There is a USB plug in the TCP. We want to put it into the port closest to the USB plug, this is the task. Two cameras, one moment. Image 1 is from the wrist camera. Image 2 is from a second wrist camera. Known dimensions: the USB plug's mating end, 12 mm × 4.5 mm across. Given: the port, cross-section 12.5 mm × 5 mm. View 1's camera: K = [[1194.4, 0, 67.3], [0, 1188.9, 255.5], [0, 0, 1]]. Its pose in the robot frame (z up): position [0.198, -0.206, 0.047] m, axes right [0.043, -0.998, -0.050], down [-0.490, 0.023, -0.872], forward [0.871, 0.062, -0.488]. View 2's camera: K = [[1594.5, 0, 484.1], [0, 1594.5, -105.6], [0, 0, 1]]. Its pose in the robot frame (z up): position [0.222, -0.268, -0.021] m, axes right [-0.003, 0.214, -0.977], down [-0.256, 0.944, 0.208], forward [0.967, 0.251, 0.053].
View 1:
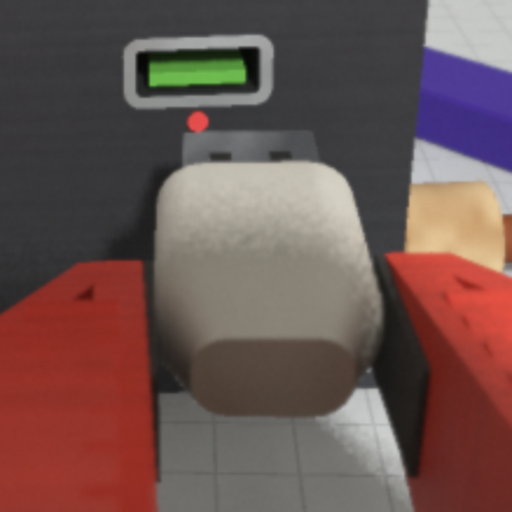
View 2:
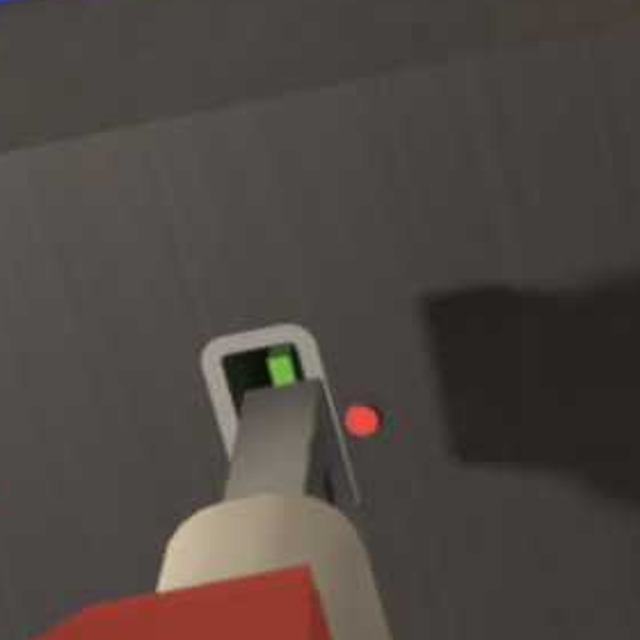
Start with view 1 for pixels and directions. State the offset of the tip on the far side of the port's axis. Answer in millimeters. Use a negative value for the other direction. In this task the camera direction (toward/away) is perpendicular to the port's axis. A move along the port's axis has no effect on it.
+5
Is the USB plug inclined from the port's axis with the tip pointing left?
No
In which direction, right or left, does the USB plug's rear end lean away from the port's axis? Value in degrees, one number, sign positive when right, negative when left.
-3
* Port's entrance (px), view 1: (197, 72)
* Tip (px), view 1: (246, 152)
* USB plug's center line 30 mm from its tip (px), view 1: (266, 326)
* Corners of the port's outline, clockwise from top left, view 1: (135, 50), (261, 46), (259, 93), (136, 97)
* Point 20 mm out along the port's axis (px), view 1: (212, 154)
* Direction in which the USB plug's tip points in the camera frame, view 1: [0.08, -0.50, 0.86]
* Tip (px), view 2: (309, 471)
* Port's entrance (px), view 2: (281, 433)
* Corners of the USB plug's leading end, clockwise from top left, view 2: (243, 389), (322, 373), (373, 550), (297, 565)
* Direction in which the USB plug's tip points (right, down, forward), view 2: [-0.02, -0.29, 0.96]
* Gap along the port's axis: 11 mm
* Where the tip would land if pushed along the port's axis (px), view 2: (327, 368)
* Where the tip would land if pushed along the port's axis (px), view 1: (236, 107)
